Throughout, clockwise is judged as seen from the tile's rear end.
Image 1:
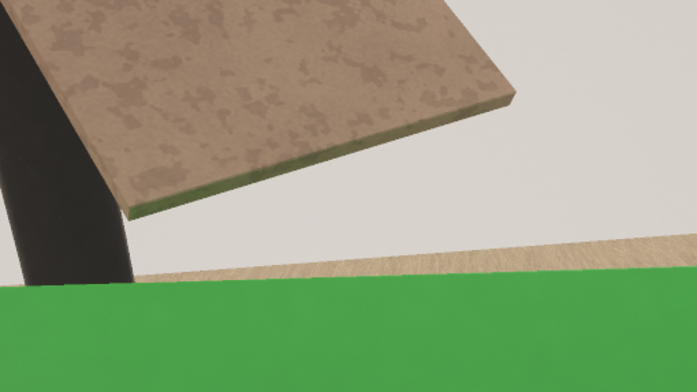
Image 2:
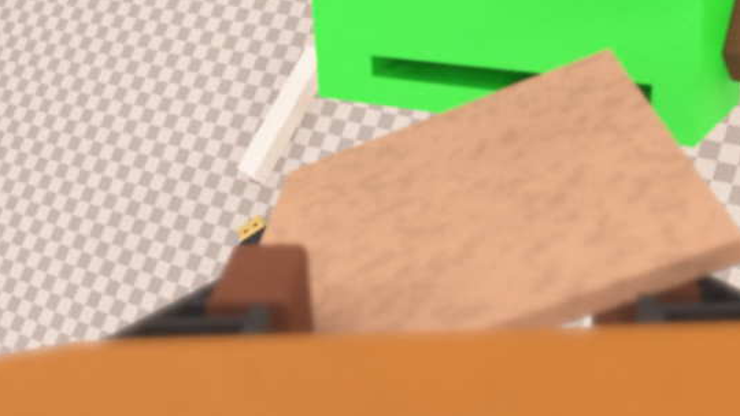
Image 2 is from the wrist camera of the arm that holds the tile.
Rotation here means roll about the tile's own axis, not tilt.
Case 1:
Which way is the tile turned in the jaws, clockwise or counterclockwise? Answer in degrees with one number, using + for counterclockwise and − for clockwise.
20
